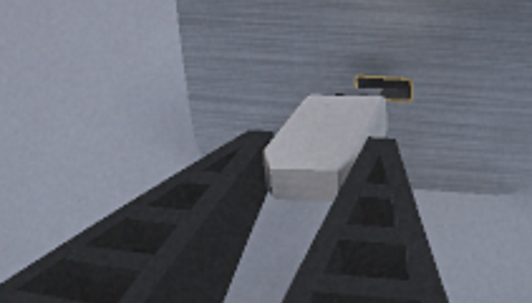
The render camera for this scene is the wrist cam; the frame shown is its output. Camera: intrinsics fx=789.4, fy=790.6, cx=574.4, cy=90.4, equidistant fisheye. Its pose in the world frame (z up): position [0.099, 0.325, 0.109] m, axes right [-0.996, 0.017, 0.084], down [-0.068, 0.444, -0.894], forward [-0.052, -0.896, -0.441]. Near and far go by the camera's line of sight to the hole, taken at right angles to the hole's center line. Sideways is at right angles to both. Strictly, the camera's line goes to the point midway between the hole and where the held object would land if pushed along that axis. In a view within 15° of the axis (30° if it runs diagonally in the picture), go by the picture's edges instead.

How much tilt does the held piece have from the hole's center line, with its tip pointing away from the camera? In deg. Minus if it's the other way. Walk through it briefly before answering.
If it were straight, the held piece would be seen about 30° from end-on
It's seen about 19° from end-on
Its back end leans 30 - 19 = 11° toward the camera, so its tip points away from the camera
Answer: 11

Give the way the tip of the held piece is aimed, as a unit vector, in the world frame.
[0.06, -0.98, -0.19]

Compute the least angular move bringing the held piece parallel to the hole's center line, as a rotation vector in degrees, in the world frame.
[-11, 0, -4]

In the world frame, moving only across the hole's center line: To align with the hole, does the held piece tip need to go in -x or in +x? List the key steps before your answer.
Move right ≈ 4.8 mm, along [-0.91, 0.00, -0.41]
Move away from the camera ≈ -0.6 mm, along [0.41, 0.00, -0.91]
x: 4.8 × -0.91 + -0.6 × 0.41 = -4.6 mm
Answer: -x

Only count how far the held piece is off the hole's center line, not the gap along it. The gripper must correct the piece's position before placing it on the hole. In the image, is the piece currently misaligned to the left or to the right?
To the left

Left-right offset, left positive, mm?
4.8 mm

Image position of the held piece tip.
(356, 97)

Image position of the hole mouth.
(383, 88)

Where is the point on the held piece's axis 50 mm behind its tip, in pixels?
(305, 183)

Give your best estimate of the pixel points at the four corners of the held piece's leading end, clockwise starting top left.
(329, 87), (382, 88), (382, 108), (330, 107)

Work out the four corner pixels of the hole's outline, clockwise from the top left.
(357, 77), (410, 80), (410, 100), (358, 96)

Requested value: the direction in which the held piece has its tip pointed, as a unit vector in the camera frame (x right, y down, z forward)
[-0.09, -0.27, 0.96]

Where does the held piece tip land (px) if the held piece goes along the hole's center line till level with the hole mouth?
(364, 81)

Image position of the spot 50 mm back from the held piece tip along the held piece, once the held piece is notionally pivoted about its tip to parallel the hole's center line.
(291, 232)
